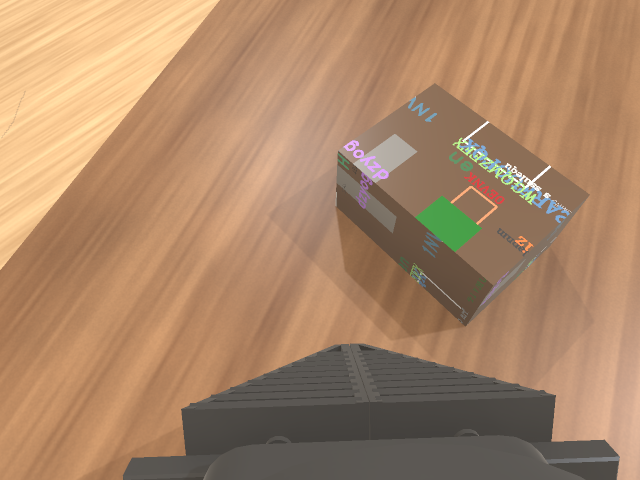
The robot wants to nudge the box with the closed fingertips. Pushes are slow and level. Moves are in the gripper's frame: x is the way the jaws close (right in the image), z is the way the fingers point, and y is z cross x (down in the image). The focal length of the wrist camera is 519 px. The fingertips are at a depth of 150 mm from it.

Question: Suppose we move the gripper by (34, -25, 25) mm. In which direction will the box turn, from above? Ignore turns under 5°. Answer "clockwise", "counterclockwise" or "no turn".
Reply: counterclockwise

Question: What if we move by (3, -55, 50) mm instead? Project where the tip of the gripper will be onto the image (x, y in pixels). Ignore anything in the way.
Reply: (345, 159)

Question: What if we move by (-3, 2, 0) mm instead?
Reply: (340, 372)
